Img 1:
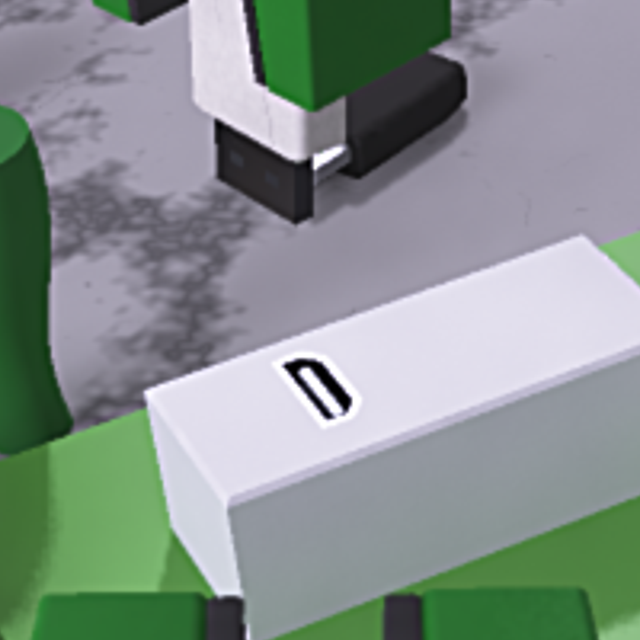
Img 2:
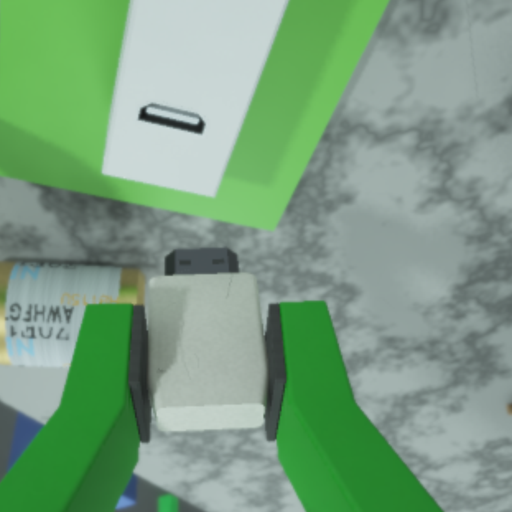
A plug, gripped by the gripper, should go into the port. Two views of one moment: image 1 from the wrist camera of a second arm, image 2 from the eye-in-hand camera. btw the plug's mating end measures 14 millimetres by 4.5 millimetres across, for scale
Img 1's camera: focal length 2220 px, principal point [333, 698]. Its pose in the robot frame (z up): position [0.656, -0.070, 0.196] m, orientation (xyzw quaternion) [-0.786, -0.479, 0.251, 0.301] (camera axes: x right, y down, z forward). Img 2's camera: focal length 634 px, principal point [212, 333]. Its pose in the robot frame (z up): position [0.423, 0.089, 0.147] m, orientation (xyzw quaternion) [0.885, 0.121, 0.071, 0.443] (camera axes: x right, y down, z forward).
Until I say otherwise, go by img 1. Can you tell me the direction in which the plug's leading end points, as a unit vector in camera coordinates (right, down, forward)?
[0.00, 0.75, 0.66]

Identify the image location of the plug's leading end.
[270, 197]

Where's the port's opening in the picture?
[320, 386]

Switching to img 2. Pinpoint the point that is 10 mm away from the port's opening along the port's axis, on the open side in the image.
[171, 147]

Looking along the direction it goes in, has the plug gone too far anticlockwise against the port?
Yes

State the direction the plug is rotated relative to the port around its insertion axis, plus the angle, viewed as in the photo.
counterclockwise, 16°

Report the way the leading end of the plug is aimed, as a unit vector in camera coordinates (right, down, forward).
[-0.05, -0.73, 0.68]

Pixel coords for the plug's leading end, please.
[201, 256]

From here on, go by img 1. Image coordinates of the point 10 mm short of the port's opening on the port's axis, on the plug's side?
[311, 321]

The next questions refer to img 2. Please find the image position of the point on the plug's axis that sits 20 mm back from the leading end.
[205, 332]

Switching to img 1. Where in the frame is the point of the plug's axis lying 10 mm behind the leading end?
[268, 115]

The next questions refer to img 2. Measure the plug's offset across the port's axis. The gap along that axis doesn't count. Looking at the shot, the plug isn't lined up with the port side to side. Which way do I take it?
Left

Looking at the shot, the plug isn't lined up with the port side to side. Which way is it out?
Right

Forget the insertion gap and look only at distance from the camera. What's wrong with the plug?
Too far from the camera.

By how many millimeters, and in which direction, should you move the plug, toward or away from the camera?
7.3 mm toward the camera

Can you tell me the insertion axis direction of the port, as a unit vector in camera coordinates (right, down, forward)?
[-0.02, -0.80, 0.60]

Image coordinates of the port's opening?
[172, 117]

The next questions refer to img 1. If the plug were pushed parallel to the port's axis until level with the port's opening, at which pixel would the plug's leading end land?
[304, 432]

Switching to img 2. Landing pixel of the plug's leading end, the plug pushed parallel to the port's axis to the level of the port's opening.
[200, 146]

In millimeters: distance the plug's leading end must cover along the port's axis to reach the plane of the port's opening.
33.5 mm

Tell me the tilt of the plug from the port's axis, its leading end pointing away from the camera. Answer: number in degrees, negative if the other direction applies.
+6

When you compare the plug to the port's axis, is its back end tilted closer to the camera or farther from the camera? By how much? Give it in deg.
6 deg closer

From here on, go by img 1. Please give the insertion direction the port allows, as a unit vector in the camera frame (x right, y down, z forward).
[0.11, 0.71, 0.69]

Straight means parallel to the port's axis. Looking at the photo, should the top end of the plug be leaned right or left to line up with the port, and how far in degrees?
Left, 6°

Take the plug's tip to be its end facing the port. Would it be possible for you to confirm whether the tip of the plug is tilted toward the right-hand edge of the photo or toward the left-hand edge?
It is tilted toward the left-hand edge.
